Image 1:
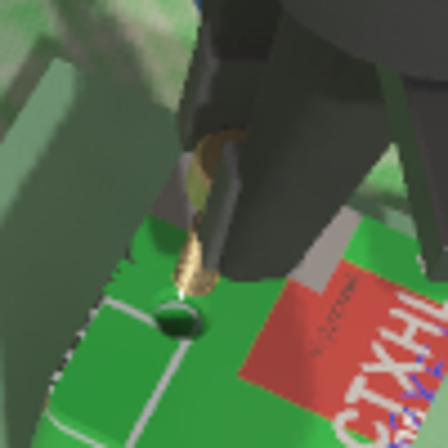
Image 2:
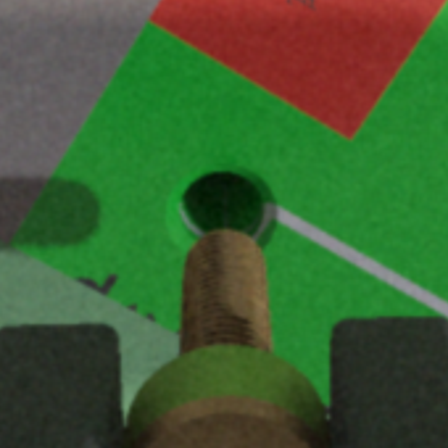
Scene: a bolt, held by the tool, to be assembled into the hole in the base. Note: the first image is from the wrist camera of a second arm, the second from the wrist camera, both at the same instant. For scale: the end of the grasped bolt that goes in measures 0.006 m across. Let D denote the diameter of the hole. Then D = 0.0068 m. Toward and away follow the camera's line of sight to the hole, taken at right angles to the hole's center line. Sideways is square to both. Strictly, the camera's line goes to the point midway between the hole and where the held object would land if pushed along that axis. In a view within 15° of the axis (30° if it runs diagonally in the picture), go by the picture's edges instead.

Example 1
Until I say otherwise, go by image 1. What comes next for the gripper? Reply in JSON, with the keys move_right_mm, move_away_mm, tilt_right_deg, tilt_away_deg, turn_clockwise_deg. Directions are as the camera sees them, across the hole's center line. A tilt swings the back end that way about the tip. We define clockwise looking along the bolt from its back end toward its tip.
{"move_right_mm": -0.1, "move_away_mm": 0.1, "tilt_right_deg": 0, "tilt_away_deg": 0, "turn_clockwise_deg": 0}

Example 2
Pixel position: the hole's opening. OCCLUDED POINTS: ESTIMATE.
[180, 313]

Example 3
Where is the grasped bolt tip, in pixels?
[194, 279]

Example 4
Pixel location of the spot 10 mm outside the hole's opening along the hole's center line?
[195, 275]

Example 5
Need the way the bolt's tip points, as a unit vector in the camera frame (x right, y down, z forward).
[-0.01, 0.51, 0.86]

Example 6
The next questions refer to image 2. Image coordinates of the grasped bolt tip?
[224, 265]

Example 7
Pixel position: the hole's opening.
[221, 215]

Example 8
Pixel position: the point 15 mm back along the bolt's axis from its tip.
[225, 372]

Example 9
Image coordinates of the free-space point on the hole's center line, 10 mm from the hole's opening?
[222, 270]

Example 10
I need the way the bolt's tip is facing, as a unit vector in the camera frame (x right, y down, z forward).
[-0.06, -0.31, 0.95]

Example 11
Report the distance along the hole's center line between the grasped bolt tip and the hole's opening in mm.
9.1 mm

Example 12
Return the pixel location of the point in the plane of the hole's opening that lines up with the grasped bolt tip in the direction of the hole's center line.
[223, 215]

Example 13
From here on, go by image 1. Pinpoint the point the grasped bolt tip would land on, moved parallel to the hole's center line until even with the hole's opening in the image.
[181, 314]
